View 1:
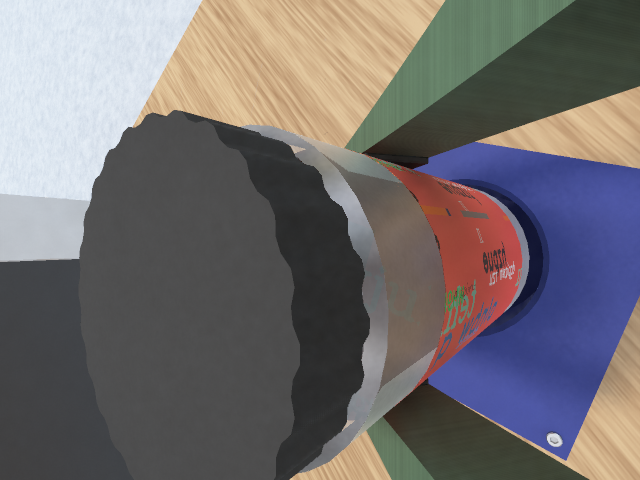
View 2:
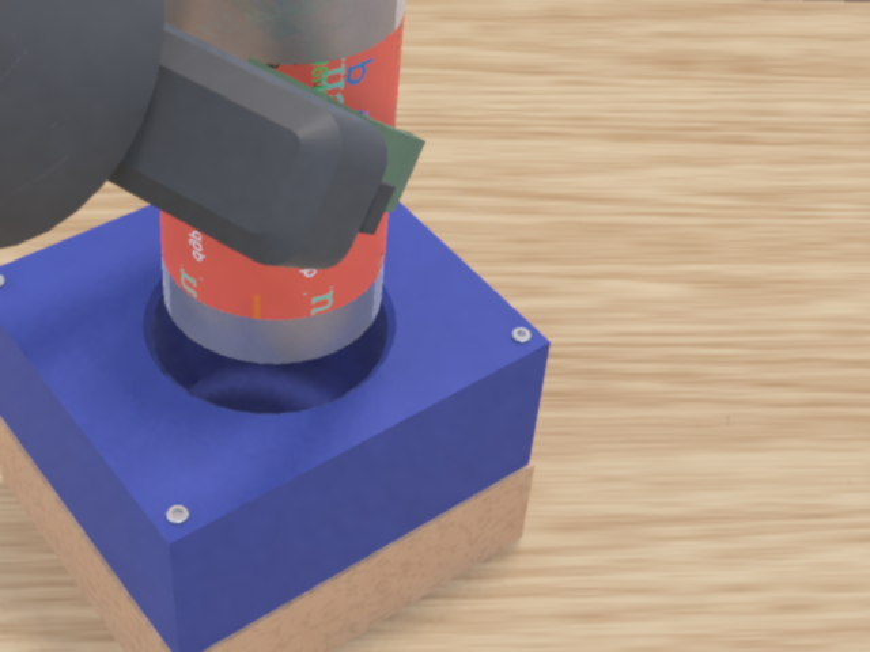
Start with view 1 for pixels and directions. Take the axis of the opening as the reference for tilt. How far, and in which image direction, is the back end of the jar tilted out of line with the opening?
3.9° to the left
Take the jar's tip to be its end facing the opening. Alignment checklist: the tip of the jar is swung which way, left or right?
right
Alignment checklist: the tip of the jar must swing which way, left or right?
left
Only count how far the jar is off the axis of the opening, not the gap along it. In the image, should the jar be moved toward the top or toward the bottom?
Bottom
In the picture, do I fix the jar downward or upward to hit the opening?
Fix it downward in the picture.
